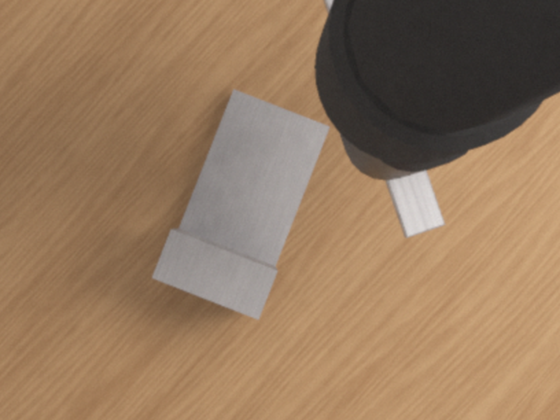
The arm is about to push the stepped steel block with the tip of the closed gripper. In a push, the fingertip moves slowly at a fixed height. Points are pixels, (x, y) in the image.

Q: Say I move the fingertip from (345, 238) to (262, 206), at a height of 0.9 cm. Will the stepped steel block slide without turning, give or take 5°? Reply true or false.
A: false
